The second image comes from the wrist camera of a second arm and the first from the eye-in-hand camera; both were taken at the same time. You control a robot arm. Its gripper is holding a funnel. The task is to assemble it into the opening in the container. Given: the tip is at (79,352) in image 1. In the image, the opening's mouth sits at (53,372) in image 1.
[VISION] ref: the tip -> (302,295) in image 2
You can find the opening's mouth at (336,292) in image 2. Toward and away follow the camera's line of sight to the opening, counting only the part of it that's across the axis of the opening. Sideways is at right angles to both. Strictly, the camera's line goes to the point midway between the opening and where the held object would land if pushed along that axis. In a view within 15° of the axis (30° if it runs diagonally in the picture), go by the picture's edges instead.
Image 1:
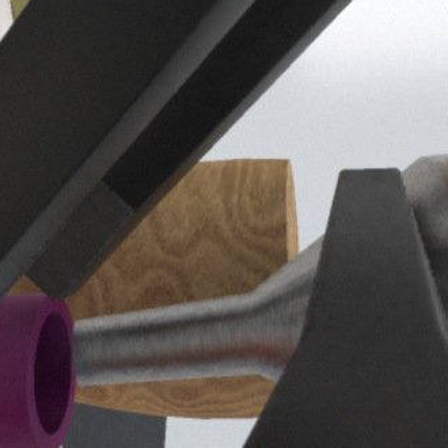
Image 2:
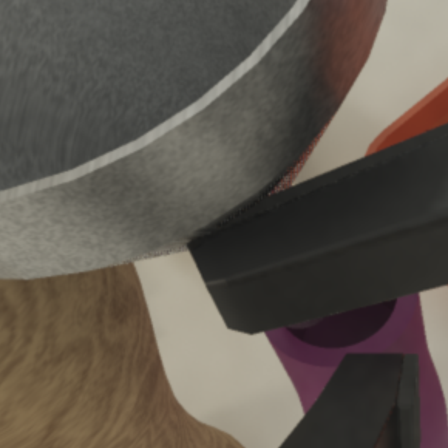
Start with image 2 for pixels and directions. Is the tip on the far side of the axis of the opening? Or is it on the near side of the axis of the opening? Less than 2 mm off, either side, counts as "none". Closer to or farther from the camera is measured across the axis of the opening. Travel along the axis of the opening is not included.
none
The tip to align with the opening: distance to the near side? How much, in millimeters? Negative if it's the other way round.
0
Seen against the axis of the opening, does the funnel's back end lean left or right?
left
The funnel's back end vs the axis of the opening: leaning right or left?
left
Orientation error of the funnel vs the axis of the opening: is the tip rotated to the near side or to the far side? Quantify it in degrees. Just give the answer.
1 deg to the far side
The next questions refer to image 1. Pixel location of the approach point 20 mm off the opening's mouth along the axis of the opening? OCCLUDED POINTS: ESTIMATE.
(174,367)
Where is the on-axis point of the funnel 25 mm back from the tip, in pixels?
(226,335)
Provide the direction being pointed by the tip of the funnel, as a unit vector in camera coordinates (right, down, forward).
[-0.99, 0.10, -0.04]
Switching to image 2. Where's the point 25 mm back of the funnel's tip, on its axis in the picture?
(242,213)
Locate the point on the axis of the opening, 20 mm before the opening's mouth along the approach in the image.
(312,222)
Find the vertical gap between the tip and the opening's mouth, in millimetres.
3
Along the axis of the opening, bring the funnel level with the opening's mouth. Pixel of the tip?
(305,304)
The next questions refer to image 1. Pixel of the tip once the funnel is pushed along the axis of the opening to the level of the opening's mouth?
(62,353)
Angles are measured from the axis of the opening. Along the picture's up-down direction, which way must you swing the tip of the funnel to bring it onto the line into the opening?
Upward
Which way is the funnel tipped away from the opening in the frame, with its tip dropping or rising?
dropping
